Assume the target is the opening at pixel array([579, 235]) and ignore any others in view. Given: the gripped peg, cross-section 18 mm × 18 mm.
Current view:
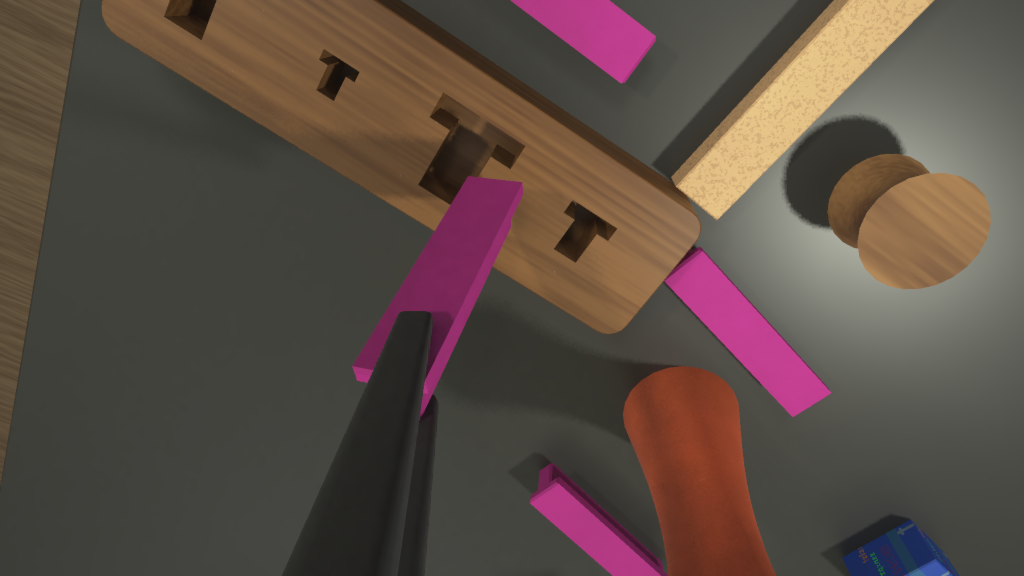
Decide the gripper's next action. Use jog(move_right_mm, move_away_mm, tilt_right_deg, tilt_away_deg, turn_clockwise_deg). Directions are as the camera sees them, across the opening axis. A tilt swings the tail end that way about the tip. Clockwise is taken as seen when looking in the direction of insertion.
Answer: jog(29.2, 12.8, 9, -19, 32)
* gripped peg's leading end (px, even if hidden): (497, 201)
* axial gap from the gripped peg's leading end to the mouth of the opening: 15 mm
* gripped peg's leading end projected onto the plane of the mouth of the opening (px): (502, 188)
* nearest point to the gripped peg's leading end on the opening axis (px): (579, 250)
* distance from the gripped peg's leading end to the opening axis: 32 mm
